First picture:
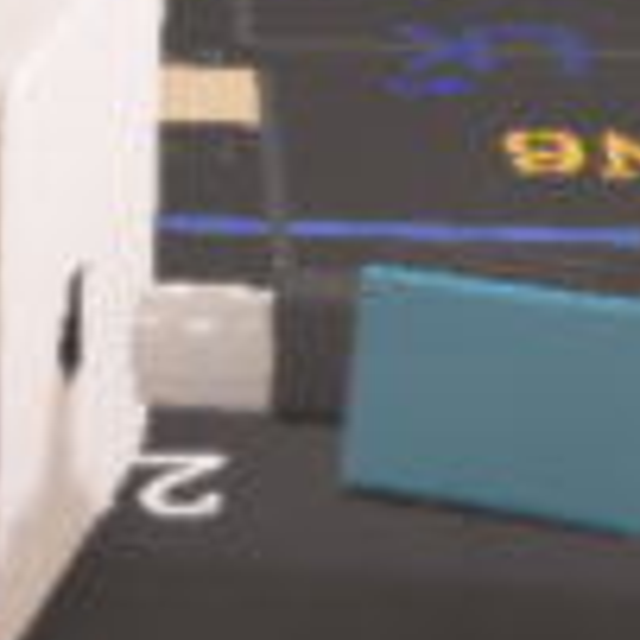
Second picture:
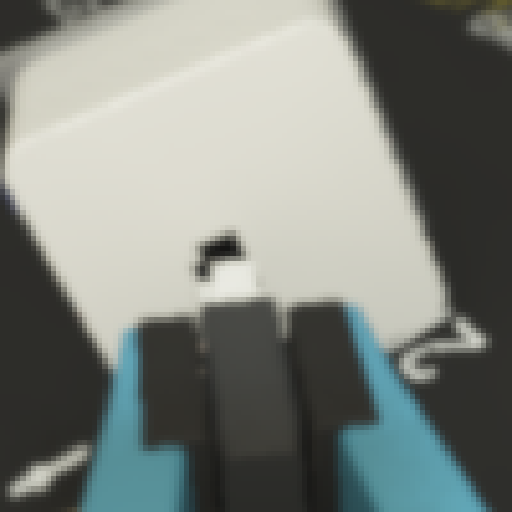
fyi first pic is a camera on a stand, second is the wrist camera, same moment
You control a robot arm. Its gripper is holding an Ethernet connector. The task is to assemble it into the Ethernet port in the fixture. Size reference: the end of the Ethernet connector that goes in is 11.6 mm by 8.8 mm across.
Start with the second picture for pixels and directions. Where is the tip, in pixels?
[233, 292]
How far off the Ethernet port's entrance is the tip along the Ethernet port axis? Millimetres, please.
7.3 mm
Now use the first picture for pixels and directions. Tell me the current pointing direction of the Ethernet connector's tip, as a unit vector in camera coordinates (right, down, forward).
[-0.96, -0.01, 0.28]
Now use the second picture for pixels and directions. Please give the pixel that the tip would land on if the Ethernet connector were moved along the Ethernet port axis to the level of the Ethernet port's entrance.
[229, 269]
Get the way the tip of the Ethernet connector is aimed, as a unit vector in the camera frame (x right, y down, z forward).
[-0.04, -0.34, 0.94]
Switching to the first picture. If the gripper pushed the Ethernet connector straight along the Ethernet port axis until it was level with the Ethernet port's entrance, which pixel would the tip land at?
[73, 332]
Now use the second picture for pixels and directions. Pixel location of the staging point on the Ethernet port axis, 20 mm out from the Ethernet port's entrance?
[239, 331]
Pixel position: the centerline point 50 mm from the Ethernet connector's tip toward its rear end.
[260, 466]
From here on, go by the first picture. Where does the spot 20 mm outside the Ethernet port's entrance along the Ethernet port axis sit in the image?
[259, 352]
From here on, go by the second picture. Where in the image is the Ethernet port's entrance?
[228, 265]
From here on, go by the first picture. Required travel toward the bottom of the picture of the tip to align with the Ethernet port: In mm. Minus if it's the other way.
-0.8
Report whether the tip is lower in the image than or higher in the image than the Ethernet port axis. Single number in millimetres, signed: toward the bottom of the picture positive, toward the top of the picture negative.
0.8
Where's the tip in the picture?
[140, 342]
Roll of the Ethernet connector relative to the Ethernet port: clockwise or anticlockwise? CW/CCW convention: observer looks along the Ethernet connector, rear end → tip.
clockwise
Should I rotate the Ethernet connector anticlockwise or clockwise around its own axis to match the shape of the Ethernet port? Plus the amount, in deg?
anticlockwise, 19°
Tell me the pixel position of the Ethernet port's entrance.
[73, 325]
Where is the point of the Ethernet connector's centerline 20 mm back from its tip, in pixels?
[328, 353]
